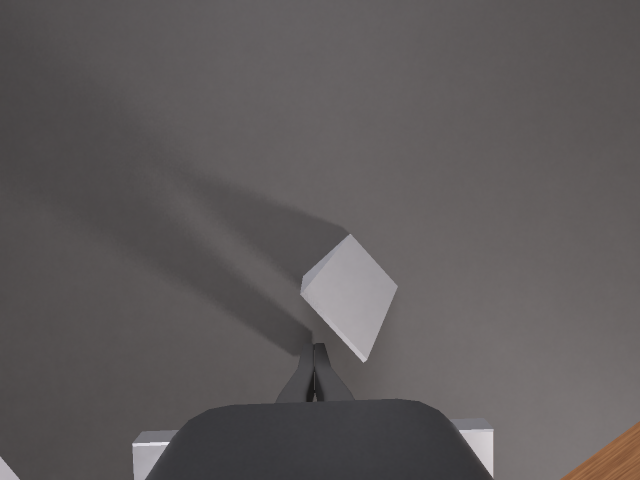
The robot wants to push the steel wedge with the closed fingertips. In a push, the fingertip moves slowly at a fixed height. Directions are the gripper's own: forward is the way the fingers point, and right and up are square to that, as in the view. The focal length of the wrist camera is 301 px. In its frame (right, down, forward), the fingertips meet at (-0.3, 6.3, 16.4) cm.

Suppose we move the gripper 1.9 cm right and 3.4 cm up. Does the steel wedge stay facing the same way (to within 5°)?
No.

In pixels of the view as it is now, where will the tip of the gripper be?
(347, 293)

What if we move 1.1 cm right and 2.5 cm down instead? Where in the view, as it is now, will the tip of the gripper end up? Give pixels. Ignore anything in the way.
(335, 398)
